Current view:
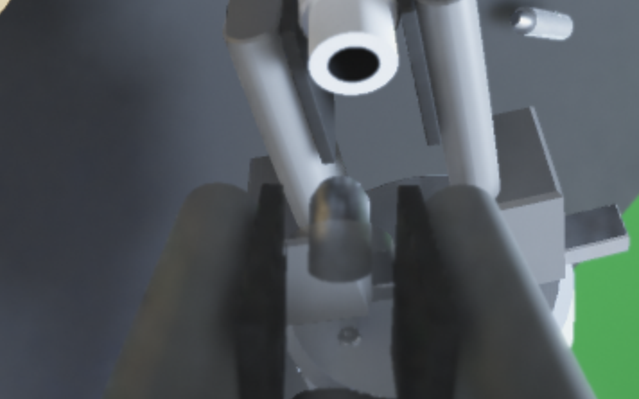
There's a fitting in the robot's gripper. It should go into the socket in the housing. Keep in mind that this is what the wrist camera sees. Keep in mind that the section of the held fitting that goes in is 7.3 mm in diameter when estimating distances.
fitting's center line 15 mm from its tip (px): (340, 296)

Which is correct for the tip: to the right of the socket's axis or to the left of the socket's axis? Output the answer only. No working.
left

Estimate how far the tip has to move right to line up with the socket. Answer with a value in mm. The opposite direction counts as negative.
3
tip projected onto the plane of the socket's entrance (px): (331, 56)
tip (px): (339, 187)

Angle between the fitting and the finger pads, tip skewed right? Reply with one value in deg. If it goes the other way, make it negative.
0
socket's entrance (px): (353, 65)

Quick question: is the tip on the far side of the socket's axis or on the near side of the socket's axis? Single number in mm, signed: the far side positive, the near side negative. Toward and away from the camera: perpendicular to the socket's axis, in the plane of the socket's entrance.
-2

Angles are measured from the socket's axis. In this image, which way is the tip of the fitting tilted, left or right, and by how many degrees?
Right, 3 degrees

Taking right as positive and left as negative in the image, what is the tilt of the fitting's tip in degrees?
3°
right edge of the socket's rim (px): (381, 62)
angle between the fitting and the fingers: 33 degrees

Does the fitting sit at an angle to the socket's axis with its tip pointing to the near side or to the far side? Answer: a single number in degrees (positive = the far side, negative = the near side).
-1
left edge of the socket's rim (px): (326, 66)
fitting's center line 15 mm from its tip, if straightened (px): (346, 294)
